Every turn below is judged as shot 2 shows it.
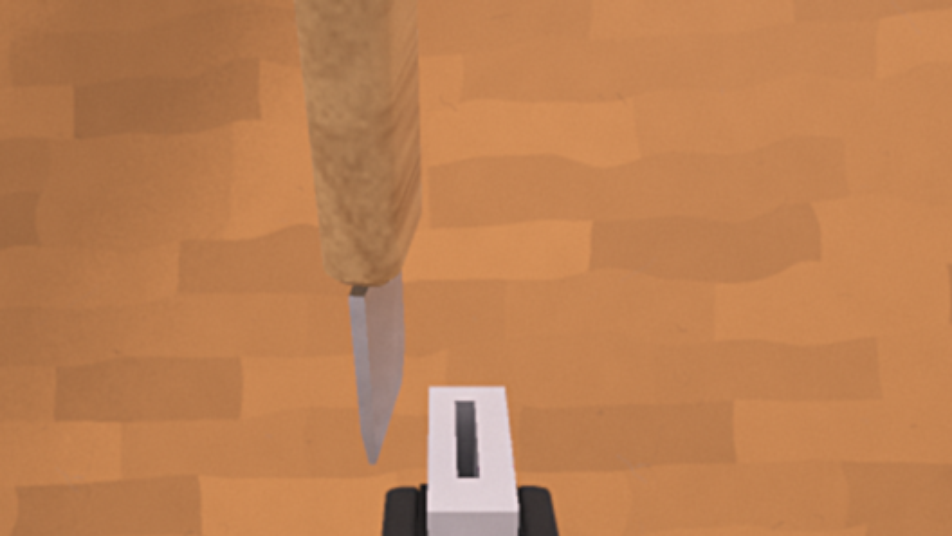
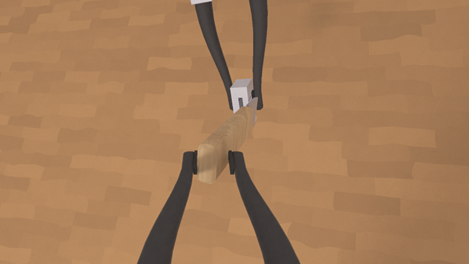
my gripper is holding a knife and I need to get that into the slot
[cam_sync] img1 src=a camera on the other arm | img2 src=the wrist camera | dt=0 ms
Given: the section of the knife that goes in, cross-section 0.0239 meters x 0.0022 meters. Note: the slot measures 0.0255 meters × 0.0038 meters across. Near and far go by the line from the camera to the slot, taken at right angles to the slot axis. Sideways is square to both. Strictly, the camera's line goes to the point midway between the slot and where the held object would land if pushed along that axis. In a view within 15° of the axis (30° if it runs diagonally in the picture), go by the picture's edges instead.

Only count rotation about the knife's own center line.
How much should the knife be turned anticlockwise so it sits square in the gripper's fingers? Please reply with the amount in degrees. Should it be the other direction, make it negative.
3
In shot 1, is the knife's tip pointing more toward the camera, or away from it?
Away
